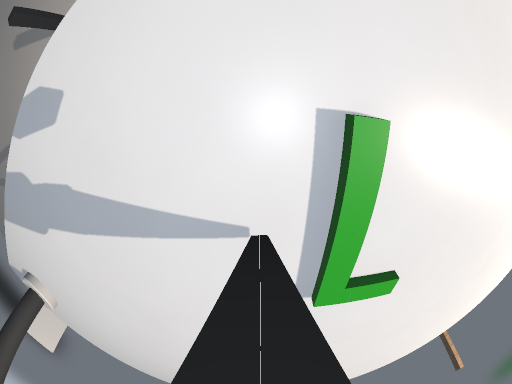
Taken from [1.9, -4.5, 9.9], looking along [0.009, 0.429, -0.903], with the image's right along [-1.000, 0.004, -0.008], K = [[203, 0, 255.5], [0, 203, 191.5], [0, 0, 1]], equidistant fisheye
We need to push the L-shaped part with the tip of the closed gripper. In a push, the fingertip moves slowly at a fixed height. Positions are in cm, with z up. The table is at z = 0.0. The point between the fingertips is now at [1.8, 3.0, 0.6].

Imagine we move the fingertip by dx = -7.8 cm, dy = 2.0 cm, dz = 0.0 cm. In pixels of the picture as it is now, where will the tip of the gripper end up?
[368, 256]

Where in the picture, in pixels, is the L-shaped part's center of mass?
[354, 253]

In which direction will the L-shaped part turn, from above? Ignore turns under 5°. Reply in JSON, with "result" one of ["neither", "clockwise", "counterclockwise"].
{"result": "neither"}
